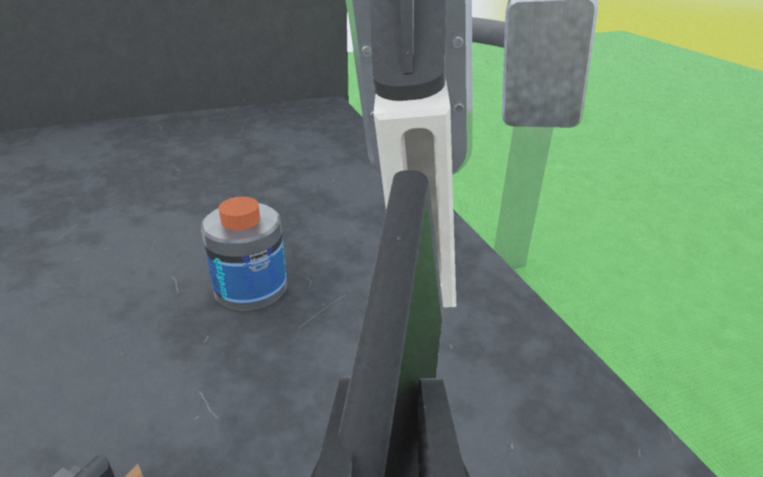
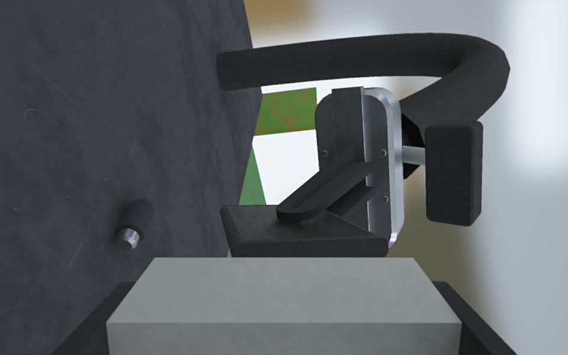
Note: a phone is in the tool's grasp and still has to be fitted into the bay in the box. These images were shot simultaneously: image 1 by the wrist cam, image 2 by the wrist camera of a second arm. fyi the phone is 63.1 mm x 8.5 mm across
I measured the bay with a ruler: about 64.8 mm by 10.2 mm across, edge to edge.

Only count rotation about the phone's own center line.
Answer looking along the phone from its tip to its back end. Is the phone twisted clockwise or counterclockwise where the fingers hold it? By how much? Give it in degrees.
clockwise, 8.2°

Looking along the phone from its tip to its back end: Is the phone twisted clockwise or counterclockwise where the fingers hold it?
clockwise

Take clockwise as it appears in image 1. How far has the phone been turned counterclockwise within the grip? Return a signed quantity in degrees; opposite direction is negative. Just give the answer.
8.2
